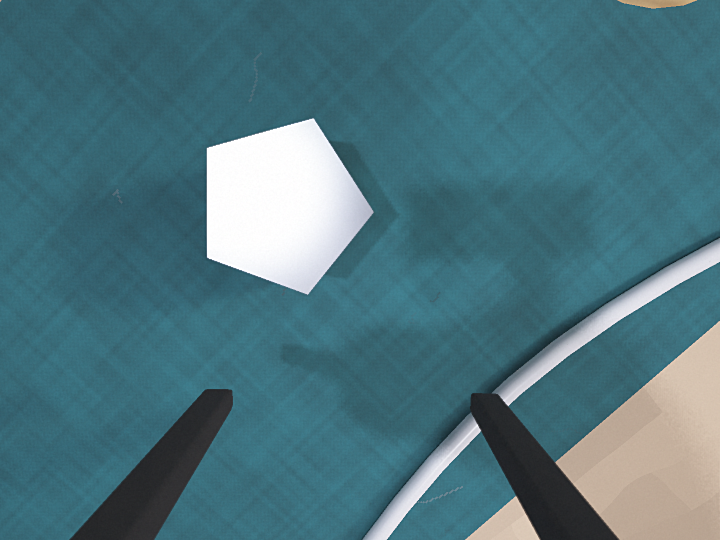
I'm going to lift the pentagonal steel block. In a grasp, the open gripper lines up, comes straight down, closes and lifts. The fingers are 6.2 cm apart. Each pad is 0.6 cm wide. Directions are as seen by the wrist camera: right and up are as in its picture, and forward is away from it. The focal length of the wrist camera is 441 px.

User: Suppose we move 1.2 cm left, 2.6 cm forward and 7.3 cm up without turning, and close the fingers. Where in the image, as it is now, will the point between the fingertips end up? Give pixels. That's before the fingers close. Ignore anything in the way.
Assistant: (315, 148)

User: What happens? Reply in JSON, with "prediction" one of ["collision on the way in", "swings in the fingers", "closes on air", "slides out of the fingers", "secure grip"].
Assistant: {"prediction": "slides out of the fingers"}
